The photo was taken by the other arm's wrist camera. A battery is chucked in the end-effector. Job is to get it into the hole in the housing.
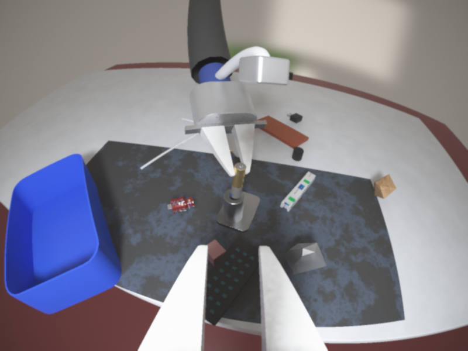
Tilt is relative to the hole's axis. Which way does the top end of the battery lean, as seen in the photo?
Right
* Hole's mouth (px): [234, 195]
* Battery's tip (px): [235, 194]
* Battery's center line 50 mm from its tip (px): [240, 166]
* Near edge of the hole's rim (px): [234, 200]
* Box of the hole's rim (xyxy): [228, 191, 239, 200]
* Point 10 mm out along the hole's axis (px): [234, 190]
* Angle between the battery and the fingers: 61.0°
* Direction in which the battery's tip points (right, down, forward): [-0.11, 0.74, 0.66]
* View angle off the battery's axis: 43.4°
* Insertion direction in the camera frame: [-0.04, 0.73, 0.68]
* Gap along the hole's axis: 3 mm
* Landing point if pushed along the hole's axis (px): [235, 196]
